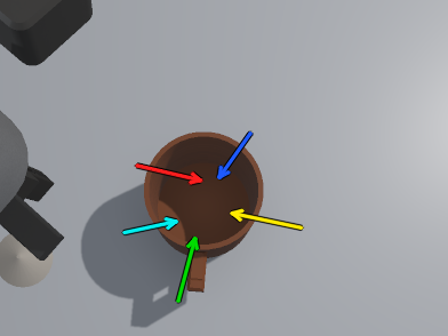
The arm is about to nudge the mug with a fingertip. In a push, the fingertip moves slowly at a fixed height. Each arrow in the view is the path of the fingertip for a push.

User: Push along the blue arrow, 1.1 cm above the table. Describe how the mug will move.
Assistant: It slides along with almost no turn.
